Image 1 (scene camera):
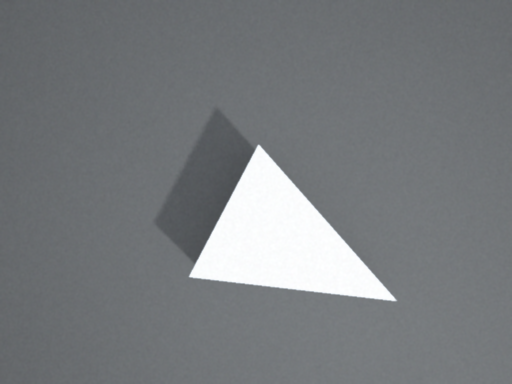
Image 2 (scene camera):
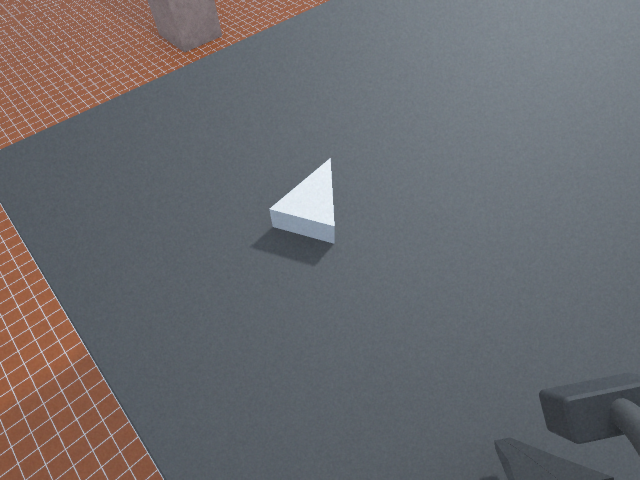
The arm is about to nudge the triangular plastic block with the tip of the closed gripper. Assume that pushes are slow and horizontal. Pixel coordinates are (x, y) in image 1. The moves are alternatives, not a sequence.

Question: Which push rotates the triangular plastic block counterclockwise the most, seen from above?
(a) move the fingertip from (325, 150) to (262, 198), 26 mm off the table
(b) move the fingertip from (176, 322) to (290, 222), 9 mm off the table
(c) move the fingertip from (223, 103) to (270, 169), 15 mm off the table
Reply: (a)

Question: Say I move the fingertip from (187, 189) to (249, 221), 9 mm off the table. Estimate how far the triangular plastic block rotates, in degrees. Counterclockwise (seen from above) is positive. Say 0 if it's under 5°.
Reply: 0

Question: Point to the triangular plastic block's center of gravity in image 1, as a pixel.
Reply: (279, 237)
